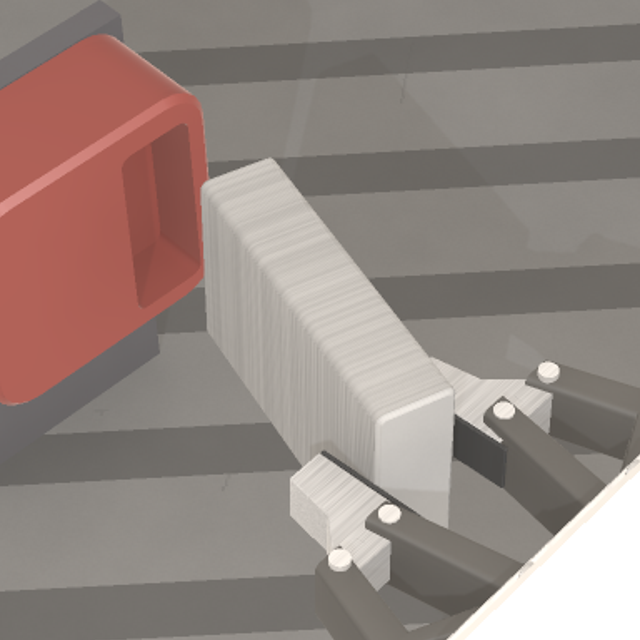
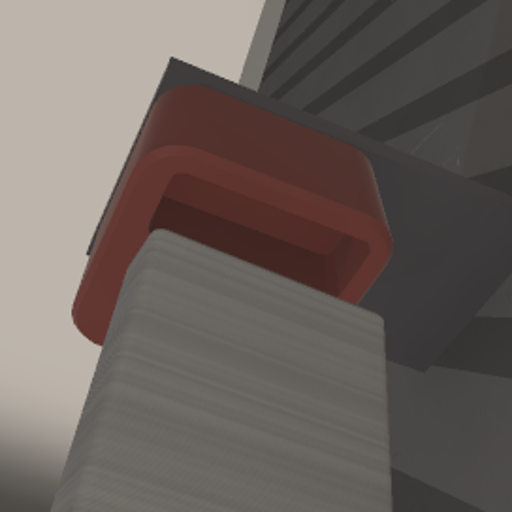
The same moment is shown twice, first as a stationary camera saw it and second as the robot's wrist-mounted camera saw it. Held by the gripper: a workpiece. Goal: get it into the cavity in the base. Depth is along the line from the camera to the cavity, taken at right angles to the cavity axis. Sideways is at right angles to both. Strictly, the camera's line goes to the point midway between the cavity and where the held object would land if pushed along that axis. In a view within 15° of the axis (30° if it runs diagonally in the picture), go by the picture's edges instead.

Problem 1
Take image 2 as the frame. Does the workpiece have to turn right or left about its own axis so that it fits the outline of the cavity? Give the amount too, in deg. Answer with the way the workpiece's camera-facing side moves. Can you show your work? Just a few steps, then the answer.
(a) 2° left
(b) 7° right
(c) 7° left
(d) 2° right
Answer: Across its tip, its midline runs from x=144, y=249 to x=357, y=332
Matched to the cavity, that would run from x=143, y=251 to x=360, y=330
So it's rolled about 2° right
So: a

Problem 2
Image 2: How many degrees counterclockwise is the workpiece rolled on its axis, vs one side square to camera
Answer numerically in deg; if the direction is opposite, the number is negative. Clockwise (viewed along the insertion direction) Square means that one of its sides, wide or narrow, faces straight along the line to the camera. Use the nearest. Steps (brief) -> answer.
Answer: Across its tip, its midline runs from x=144, y=249 to x=357, y=332
Square to the camera, that would run from x=138, y=273 to x=375, y=310
So it's rolled about 22° clockwise
So: -22

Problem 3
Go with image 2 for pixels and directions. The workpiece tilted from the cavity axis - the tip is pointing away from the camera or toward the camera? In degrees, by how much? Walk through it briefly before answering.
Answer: If it were straight, the workpiece would be seen about 46° from end-on
It's seen about 59° from end-on
Its tail end leans 59 - 46 = 13° away from the camera, so its tip points toward the camera
So: Toward, 13°

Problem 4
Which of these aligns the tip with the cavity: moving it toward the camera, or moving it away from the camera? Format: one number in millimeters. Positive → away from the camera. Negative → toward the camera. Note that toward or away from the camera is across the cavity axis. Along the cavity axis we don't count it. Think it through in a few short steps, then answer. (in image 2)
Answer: Image 2: tip at x=255, y=292, cavity at x=260, y=238
Image 1: tip at x=238, y=245, cavity at x=162, y=217
Let g be the gap along the axis, d the offset away from image 2's camera, and s the offset to the right in image 2
s ≈ -1.0 mm
In image 2 it looks 10.0 mm out along the axis: 0.66 g + 0.75 d = 10.0
In image 1 it looks -5.7 mm across the axis (down is positive): 1.0 d + 0.1 s = -5.7
Solving: g = 21.5 mm, d = -5.6 mm
So: 5.6
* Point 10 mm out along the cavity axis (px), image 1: x=191, y=240
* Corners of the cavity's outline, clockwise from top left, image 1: x=120, y=161, x=187, y=118, x=201, y=269, x=139, y=312
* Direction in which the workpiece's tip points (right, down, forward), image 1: [-0.46, -0.60, 0.65]
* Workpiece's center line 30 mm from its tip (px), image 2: x=232, y=464
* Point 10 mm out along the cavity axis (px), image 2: x=260, y=270
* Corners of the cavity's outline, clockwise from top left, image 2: x=175, y=168, x=375, y=245, x=335, y=301, x=144, y=232
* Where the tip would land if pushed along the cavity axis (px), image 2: x=255, y=219
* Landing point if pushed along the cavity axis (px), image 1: x=177, y=197
